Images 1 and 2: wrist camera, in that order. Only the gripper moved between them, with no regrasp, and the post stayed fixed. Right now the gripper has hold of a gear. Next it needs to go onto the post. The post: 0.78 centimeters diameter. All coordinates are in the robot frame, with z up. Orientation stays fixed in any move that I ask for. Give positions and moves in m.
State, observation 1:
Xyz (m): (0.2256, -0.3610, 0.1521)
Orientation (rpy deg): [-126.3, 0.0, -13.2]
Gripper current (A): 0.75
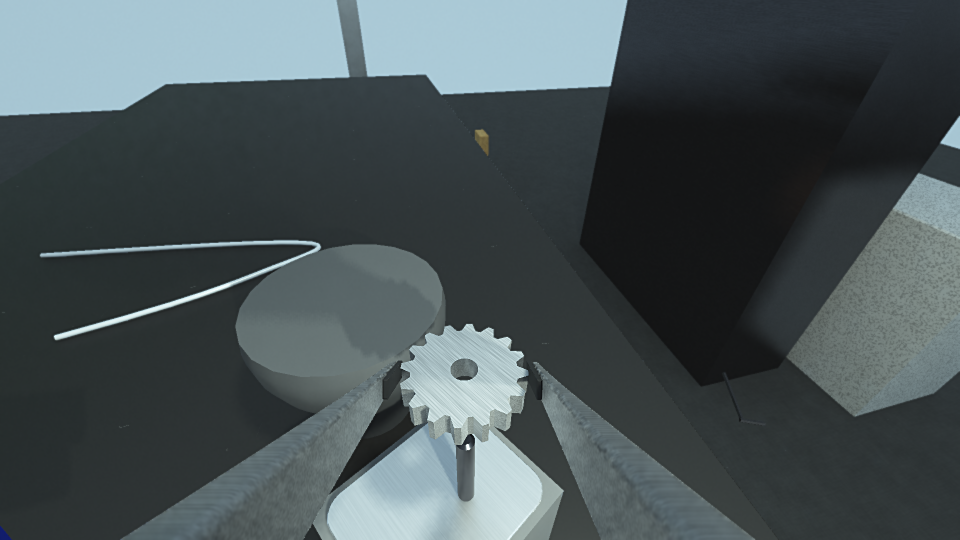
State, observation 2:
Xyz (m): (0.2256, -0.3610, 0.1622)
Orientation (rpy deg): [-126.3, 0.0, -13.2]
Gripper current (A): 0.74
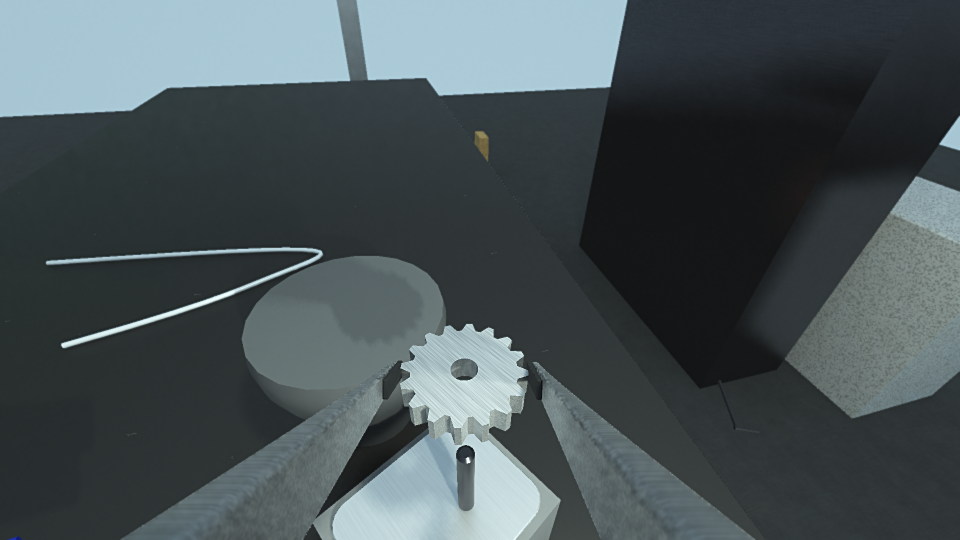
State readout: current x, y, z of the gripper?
(0.2256, -0.3610, 0.1622)

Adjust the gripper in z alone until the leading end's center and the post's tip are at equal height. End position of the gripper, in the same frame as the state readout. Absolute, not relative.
(0.2256, -0.3610, 0.1192)

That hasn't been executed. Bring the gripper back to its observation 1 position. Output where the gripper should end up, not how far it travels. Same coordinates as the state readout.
(0.2256, -0.3610, 0.1521)
